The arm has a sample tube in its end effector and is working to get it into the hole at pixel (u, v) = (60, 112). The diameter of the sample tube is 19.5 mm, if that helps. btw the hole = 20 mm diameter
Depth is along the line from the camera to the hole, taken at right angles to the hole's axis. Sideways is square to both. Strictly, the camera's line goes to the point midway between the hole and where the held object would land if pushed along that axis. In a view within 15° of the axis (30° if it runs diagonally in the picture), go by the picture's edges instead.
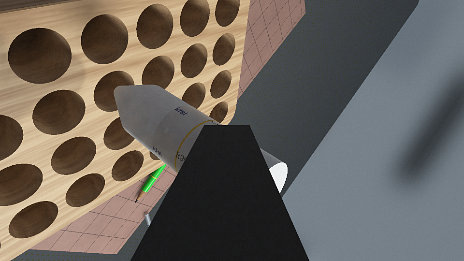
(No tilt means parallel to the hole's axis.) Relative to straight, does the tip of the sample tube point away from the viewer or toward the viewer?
away
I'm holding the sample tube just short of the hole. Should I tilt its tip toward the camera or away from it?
Toward the camera.
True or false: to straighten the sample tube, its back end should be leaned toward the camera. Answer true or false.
false
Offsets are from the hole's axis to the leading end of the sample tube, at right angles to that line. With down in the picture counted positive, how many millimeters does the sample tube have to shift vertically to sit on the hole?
20 mm
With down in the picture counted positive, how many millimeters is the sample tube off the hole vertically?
-20 mm
